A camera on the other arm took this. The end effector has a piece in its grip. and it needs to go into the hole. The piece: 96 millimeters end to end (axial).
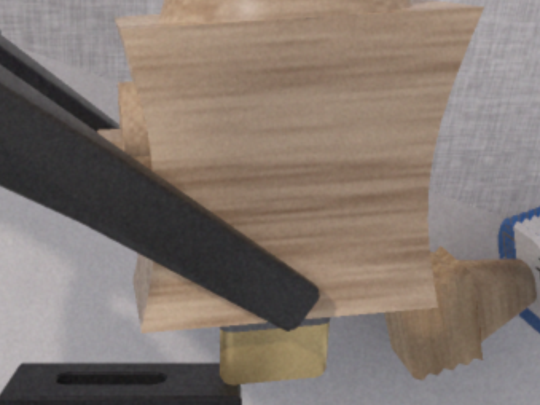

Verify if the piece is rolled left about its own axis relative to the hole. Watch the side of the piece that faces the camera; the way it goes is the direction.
no
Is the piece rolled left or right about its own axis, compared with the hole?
right
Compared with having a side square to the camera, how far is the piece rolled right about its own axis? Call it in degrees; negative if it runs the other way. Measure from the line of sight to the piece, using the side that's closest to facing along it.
+14.1
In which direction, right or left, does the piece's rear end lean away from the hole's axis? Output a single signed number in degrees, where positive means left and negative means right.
+0.7
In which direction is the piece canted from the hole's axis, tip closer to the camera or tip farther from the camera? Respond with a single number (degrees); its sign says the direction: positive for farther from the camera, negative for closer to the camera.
+7.7
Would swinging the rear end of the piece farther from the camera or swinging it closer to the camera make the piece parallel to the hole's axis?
farther
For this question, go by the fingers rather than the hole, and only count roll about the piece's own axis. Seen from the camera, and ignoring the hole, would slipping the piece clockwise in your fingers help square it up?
Yes
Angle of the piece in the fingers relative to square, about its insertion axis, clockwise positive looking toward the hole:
-3.9°
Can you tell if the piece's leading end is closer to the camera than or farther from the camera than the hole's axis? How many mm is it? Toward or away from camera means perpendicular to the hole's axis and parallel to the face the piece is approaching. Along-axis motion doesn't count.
1.5 mm closer
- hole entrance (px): (110, 377)
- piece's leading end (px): (272, 375)
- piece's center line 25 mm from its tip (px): (277, 247)
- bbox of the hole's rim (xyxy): [56, 372, 164, 383]
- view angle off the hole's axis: 67.4 deg
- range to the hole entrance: 13.9 cm
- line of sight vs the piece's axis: 59.6 deg
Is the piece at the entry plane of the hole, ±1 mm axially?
yes
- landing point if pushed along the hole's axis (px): (272, 378)
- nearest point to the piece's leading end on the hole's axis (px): (110, 374)
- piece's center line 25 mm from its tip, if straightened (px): (276, 242)
